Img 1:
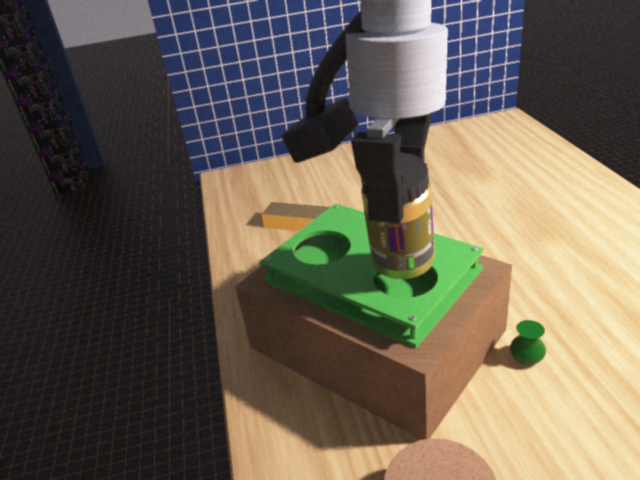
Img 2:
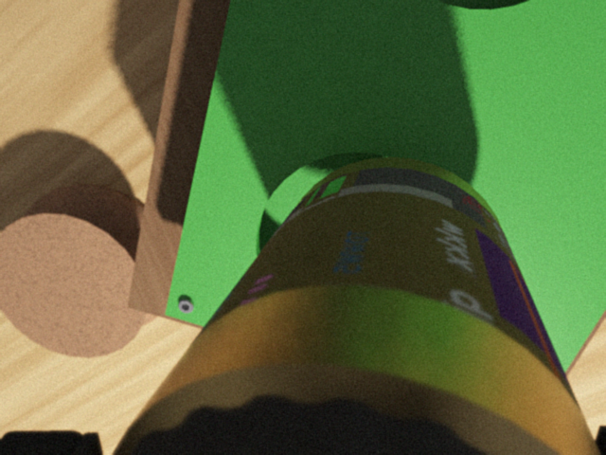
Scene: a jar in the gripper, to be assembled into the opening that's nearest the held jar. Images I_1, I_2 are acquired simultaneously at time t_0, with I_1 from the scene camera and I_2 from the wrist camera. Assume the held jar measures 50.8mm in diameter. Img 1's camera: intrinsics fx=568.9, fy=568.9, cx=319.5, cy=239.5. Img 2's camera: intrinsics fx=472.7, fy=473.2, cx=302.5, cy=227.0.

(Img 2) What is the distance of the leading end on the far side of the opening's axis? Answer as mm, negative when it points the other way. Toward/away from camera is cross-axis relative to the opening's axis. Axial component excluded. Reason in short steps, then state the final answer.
Img 2: leading end at (389,263), opening at (355,251)
Img 1: leading end at (403,258), opening at (405,276)
Let g be the gap along the axis, d the offset away from img 2's camera, and s the offset to the right in img 2
s ≈ 8.0 mm
In img 2 it looks 2.9 mm out along the axis: 0.42 g + 0.91 d - 0.07 s = 2.9
In img 1 it looks 15.0 mm out along the axis: 0.78 g - 0.09 d + 0.61 s = 15.0
Solving: g = 12.7 mm, d = -2.1 mm
Final answer: -2.1
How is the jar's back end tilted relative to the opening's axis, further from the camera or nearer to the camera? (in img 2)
Nearer
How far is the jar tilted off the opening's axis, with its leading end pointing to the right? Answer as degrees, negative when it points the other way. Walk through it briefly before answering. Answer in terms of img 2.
Leading end at (389,263)
50 mm back along its center line: (368,419)
If it were straight, that would be at (419,427)
The difference has a component of 50.9 px to the left
At about 7.48 px/mm, that's 50.9 / 7.48 = 6.8 mm
Its back end leans asin(6.8 / 50) = 8° that way, so its leading end points to the right
Final answer: 8
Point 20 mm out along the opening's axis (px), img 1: (404,257)
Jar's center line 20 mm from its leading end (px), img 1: (401,240)
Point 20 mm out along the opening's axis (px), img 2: (356,289)
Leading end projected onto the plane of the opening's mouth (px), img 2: (385,241)
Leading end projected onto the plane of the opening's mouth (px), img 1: (403,270)
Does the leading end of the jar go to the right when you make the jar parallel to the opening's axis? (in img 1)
No
